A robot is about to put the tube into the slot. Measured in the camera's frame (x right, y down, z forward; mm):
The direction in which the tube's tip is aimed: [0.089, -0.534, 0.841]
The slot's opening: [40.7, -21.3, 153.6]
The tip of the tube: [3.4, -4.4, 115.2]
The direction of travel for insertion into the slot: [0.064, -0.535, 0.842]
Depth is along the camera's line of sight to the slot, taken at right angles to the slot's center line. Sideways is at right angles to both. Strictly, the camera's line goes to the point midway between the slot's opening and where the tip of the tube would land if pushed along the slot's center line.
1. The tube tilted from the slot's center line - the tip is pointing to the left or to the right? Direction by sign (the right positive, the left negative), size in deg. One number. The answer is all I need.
1

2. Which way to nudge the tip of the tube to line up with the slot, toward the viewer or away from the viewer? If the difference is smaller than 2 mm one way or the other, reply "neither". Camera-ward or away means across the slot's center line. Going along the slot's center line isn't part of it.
away

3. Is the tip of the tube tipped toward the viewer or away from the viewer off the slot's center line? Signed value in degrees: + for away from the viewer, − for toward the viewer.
0

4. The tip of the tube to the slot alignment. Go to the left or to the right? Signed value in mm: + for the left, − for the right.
-32.2
